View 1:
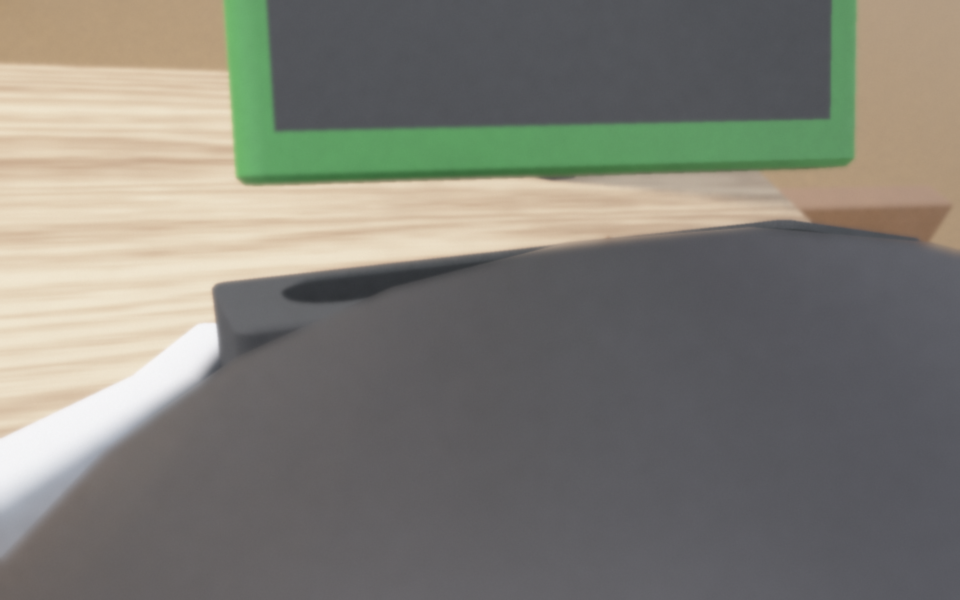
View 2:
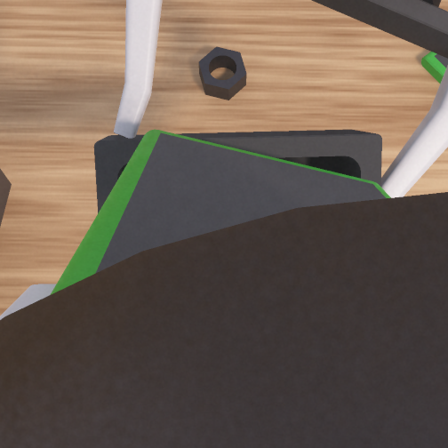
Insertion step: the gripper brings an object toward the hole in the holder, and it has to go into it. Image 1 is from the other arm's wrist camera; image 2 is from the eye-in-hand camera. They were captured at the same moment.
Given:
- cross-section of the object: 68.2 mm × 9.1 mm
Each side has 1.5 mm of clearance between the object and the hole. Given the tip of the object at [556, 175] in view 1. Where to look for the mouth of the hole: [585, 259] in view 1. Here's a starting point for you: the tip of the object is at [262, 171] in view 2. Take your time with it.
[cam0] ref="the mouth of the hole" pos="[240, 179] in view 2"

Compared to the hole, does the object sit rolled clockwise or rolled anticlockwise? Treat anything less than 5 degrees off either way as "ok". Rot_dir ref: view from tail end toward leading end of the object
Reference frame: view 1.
clockwise
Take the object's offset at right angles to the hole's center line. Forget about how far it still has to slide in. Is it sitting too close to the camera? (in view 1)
Yes
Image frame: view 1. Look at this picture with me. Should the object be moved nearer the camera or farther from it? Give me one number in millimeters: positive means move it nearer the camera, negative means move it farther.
-5.5 mm
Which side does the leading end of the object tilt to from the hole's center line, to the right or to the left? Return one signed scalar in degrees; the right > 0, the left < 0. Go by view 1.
0
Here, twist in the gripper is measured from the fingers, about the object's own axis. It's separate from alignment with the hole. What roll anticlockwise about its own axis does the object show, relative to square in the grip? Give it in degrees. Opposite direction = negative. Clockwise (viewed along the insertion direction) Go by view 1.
-15
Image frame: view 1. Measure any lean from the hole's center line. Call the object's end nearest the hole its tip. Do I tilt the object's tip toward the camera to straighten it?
No.
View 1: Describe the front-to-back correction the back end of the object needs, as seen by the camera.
Leaning toward the camera
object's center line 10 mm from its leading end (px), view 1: [554, 83]
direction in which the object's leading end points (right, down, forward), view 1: [0.04, 0.99, 0.11]
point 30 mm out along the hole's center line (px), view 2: [249, 192]
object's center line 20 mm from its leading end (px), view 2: [267, 187]
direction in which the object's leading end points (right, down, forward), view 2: [-0.01, -0.33, 0.94]
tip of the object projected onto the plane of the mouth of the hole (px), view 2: [258, 167]
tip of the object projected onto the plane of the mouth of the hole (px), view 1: [558, 269]
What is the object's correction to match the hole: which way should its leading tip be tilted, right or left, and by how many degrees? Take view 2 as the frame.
Left, 3 degrees
